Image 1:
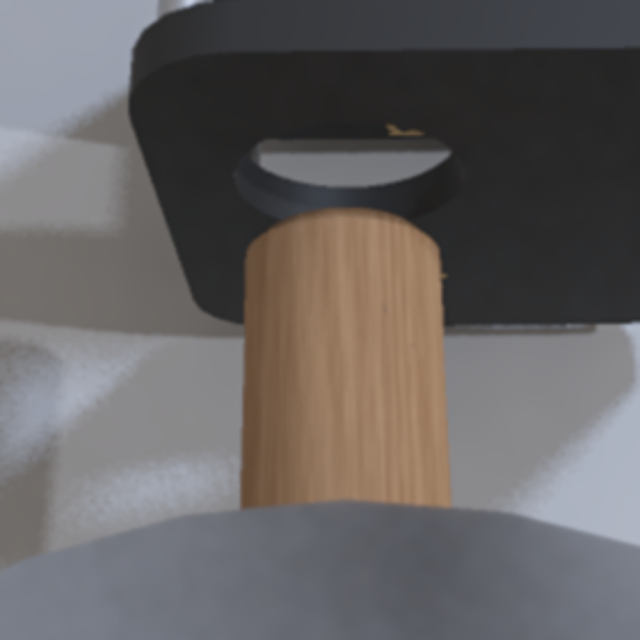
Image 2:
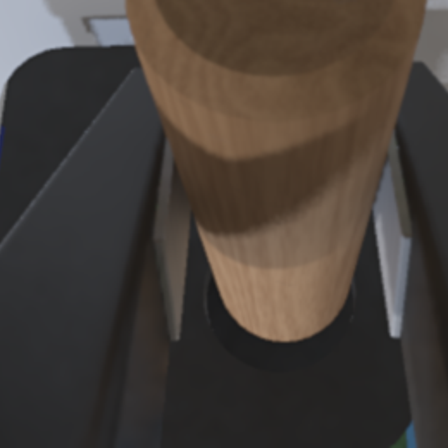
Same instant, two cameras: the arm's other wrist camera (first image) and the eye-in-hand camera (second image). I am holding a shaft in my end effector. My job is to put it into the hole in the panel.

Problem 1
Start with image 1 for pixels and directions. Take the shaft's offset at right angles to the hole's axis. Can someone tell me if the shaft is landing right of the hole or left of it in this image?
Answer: It's landing left of it.
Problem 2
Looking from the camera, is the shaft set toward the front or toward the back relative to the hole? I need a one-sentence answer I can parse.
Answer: It is set toward the back.
